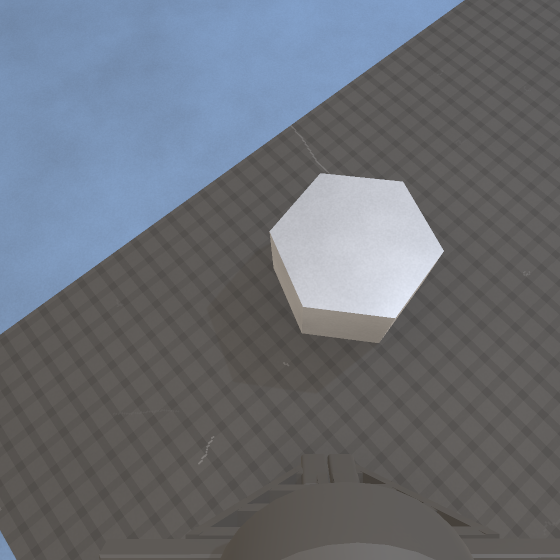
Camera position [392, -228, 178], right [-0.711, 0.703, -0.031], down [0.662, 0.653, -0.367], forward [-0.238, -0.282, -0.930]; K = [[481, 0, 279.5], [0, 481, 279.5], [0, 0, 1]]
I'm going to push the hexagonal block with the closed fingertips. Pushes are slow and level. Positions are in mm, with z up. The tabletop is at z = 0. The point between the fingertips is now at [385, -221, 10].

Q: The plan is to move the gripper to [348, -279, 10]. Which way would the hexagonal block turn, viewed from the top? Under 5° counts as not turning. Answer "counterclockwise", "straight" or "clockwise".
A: clockwise
